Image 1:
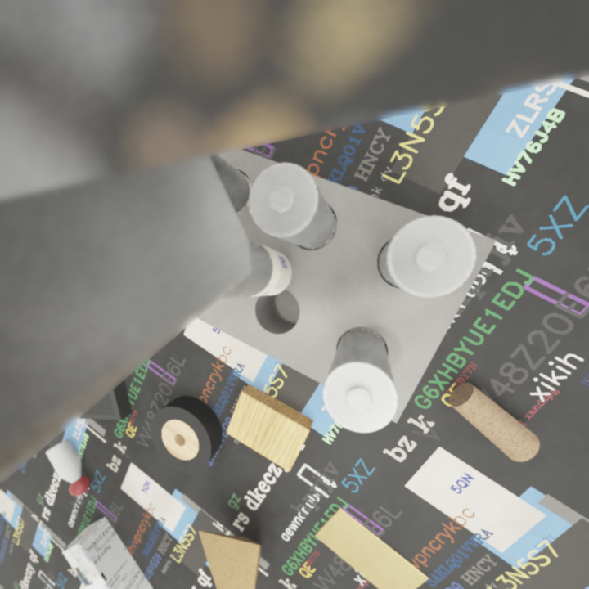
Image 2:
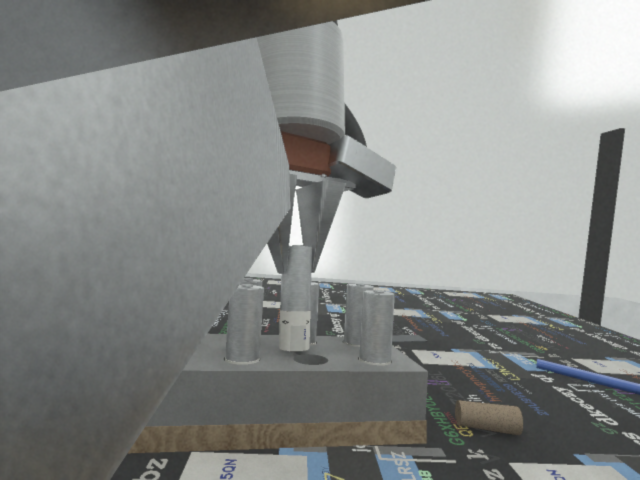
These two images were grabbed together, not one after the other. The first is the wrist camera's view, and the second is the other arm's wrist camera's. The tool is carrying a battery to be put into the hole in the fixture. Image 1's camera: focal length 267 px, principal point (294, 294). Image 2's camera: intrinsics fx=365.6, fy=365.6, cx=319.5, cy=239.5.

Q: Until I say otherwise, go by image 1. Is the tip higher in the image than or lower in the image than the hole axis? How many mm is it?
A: Higher, 18 mm
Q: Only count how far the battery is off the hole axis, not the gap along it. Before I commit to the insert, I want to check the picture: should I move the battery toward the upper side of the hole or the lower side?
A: Move it toward the lower side in the picture.
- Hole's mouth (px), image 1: (276, 311)
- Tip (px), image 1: (270, 272)
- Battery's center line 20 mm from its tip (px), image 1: (253, 269)
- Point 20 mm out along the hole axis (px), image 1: (261, 318)
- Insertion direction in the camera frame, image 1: [0.26, -0.09, 0.96]
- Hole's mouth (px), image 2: (310, 359)
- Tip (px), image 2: (294, 348)
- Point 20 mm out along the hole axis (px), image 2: (312, 328)
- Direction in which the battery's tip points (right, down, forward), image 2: [-0.03, 1.00, -0.09]
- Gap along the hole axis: 2 mm
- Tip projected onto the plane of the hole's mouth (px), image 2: (293, 352)
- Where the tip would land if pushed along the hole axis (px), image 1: (272, 272)
